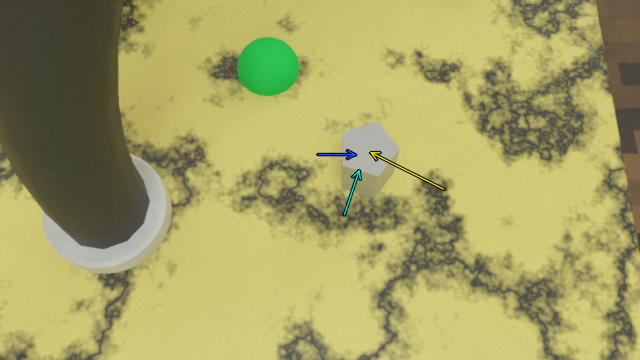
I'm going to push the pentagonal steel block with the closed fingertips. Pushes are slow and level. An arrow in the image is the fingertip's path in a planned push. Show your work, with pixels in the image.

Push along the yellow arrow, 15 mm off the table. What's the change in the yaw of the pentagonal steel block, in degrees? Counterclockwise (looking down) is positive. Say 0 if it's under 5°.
Center of mass: [366, 161]
Path: [443, 189] to [371, 152]
Looking along the push, its line passes 11 mm right of the center of mass.
Pushing on the right turns it counterclockwise.
Answer: 44
